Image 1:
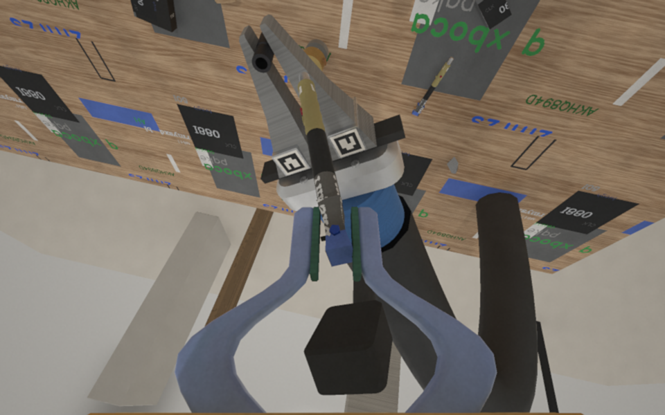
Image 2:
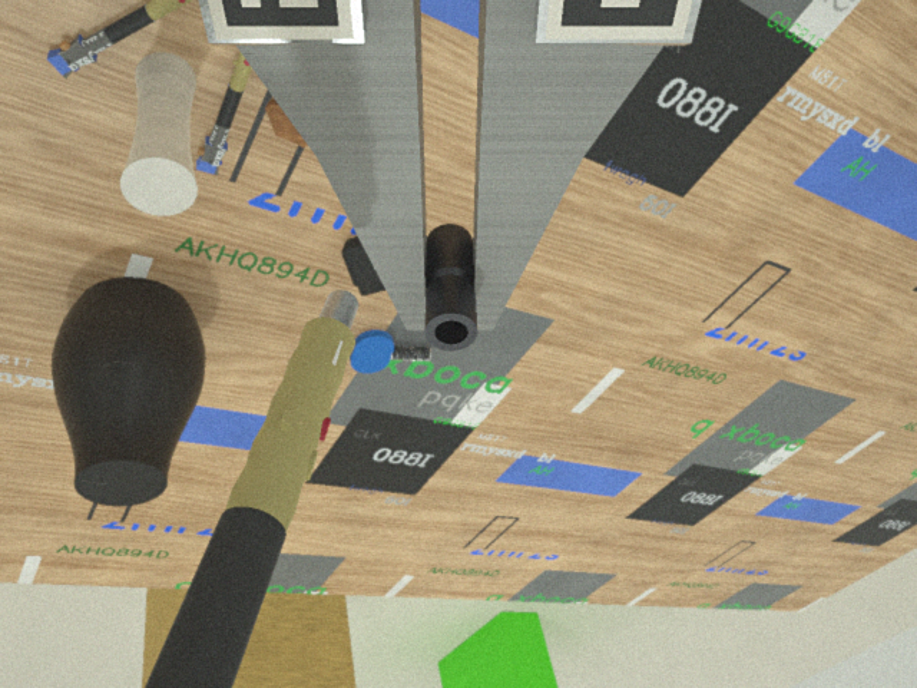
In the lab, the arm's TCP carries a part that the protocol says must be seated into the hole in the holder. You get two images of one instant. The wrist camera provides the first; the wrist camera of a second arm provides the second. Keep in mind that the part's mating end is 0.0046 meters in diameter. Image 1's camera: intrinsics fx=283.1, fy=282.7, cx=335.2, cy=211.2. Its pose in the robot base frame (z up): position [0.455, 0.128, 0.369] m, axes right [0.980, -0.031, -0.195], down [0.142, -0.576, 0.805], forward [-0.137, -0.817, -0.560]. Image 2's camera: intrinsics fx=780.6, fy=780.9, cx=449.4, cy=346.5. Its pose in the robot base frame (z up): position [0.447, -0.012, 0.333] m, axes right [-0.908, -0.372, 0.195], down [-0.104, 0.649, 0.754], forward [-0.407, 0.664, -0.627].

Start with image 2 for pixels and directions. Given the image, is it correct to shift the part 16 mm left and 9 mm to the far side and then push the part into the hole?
Not yet. That move goes the wrong way. Swing the part's back end 9° right and 4° to the far side, pivoting on its tip. Move the part 16 mm right and 9 mm to the far side. Then slide it straight in.
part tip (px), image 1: (304, 76)
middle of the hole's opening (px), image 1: (261, 63)
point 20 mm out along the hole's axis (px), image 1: (253, 90)
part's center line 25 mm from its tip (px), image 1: (311, 112)
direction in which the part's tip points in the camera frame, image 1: [-0.18, -0.81, 0.55]
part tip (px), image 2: (343, 302)
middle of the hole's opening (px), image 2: (451, 332)
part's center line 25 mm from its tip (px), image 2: (291, 432)
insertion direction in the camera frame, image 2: [-0.01, -0.72, 0.69]
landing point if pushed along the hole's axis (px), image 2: (345, 282)
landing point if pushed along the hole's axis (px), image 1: (304, 71)
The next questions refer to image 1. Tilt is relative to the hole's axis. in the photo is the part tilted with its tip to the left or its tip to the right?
left
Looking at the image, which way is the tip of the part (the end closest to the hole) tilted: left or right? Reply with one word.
left
